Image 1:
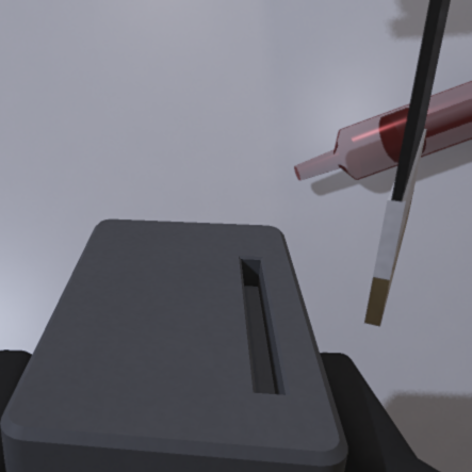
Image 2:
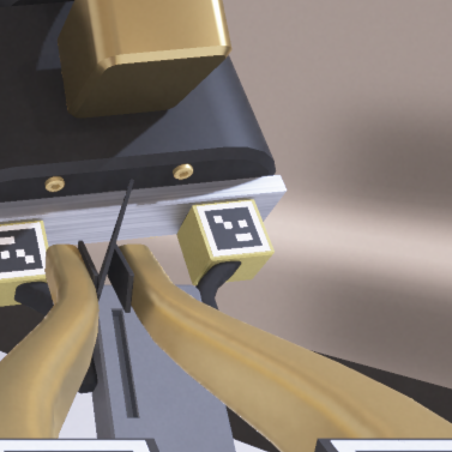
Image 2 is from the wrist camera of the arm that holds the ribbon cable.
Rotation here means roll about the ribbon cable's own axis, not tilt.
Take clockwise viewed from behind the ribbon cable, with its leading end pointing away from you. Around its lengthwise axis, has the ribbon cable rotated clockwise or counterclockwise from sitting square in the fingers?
clockwise
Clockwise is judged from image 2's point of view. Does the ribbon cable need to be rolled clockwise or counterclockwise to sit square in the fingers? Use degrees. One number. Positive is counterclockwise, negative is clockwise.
21
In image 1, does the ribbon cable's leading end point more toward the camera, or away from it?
away
